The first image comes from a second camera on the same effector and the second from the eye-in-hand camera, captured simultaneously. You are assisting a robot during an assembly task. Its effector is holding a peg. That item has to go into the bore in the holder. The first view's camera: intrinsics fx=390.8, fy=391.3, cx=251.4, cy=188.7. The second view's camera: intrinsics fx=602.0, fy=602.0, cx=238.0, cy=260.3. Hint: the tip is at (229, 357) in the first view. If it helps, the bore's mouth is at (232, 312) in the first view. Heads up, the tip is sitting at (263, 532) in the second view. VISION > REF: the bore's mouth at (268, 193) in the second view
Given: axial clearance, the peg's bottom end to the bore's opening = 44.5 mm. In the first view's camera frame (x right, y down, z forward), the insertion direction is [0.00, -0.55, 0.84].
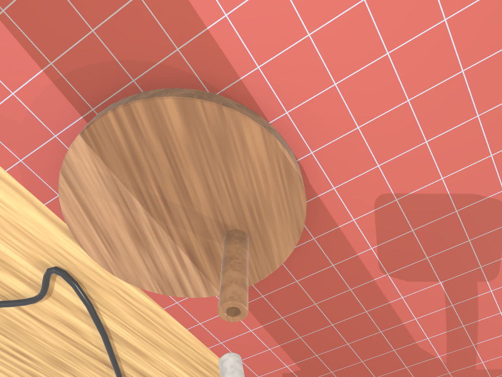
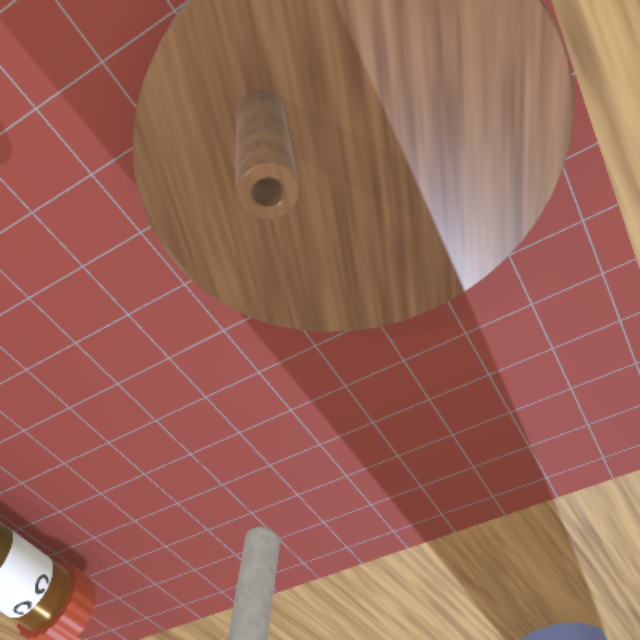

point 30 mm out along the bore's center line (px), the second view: (277, 286)
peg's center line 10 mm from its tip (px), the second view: (254, 596)
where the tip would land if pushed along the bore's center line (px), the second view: (255, 347)
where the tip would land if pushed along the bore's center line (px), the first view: (235, 237)
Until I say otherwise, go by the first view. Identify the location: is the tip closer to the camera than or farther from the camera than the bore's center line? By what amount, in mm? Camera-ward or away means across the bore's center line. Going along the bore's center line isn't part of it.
38.1 mm closer
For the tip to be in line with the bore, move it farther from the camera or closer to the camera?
farther
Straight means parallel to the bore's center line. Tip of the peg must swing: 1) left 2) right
2
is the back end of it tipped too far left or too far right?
right
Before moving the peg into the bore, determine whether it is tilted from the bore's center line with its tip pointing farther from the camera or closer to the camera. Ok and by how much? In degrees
3° farther
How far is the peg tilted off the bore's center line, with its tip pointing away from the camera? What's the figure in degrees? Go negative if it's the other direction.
3
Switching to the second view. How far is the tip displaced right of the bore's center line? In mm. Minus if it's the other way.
-4.5
